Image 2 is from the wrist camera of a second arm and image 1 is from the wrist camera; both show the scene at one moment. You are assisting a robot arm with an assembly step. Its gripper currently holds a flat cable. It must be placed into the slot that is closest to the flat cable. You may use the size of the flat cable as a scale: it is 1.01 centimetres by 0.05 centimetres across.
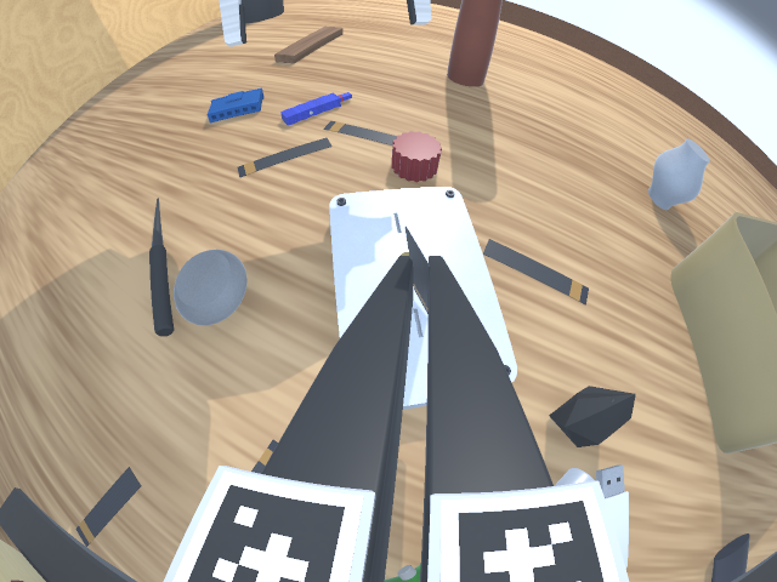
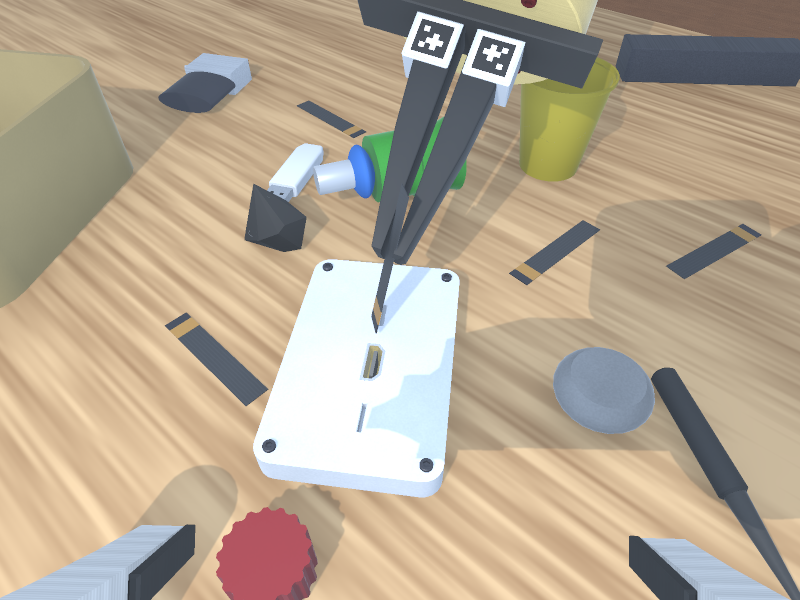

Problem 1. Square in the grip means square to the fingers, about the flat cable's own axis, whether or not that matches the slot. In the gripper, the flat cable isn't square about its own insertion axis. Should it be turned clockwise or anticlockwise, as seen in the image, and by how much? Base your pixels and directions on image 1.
clockwise, 29.5°
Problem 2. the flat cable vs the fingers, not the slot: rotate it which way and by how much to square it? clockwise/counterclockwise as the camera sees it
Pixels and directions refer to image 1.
clockwise, 29.5°
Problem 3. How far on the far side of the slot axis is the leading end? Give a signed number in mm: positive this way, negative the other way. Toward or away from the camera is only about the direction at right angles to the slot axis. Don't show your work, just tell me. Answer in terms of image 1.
7.4
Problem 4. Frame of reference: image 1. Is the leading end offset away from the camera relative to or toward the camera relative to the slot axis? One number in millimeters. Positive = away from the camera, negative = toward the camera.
7.4
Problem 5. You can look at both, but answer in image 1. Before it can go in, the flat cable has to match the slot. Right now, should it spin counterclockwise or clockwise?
clockwise
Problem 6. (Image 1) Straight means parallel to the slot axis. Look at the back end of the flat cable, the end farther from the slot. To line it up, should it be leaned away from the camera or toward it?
Away
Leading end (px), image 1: (421, 301)
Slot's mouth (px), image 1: (418, 322)
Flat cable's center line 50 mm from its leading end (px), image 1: (417, 255)
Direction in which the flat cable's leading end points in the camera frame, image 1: [0.08, 0.23, 0.97]
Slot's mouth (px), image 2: (383, 314)
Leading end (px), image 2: (373, 324)
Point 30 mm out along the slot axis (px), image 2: (380, 257)
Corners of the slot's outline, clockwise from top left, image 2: (383, 304), (386, 304), (382, 325), (379, 325)
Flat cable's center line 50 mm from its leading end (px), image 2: (401, 207)
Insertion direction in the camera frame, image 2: [0.01, 0.69, 0.73]
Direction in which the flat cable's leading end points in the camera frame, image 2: [-0.21, 0.80, 0.57]
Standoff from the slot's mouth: 1.9 mm
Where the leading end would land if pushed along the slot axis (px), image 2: (374, 328)
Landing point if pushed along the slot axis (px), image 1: (420, 303)
